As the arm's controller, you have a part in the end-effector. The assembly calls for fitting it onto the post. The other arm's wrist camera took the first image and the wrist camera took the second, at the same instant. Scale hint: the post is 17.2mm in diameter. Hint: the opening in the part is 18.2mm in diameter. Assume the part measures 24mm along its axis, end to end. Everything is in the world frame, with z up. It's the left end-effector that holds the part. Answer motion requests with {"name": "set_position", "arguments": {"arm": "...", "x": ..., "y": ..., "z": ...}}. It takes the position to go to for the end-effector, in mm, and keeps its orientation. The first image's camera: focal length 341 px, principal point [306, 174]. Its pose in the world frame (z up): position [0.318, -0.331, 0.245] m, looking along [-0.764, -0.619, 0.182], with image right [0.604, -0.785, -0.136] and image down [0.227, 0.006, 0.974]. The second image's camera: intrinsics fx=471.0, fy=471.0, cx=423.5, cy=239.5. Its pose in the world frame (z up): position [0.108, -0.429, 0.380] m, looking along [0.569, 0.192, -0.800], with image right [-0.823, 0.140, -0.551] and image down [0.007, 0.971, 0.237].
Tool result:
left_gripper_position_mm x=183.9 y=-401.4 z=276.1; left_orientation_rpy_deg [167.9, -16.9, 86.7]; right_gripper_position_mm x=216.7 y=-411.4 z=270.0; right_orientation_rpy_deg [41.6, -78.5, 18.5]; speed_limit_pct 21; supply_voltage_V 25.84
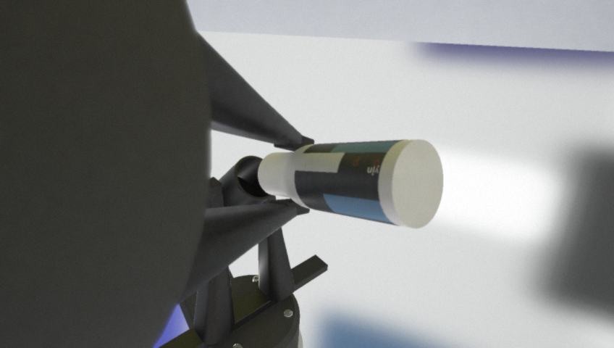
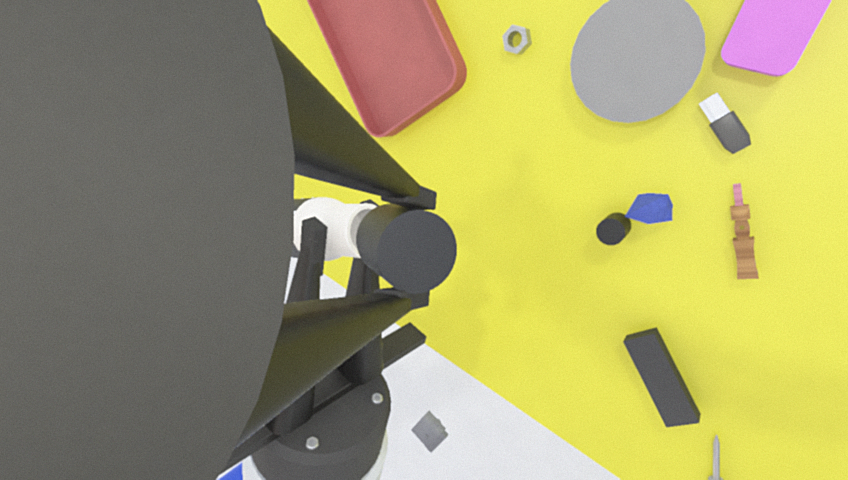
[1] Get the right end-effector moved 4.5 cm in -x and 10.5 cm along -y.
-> {"name": "set_position", "arguments": {"arm": "right", "x": 171.7, "y": -516.4, "z": 270.0}}
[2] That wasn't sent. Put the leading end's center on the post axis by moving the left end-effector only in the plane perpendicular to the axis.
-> {"name": "set_position", "arguments": {"arm": "left", "x": 183.5, "y": -402.9, "z": 274.2}}
